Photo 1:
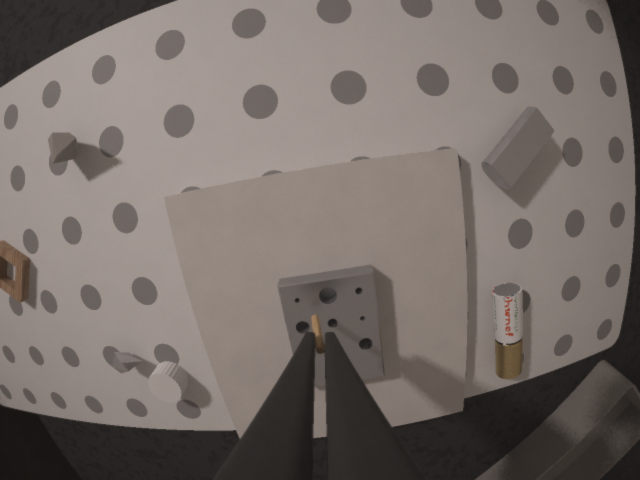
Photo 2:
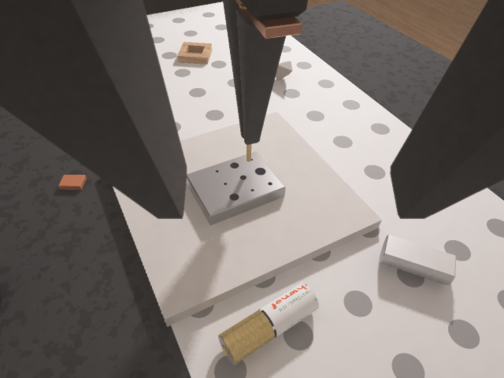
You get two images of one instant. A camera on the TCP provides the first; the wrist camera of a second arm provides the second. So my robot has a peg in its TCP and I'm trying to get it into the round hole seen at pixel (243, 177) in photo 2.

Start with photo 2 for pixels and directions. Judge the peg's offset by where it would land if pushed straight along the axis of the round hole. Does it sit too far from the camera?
Yes.

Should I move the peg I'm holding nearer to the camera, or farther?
I should move it nearer.

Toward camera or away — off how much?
12 mm away from the camera.

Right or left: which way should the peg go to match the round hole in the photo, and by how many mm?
Left, 5 mm

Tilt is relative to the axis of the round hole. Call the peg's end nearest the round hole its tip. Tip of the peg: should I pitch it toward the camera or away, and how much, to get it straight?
Toward, 6°

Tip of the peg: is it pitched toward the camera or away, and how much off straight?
Away, 6°

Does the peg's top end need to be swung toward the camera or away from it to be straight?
The top end needs to be swung away from the camera.
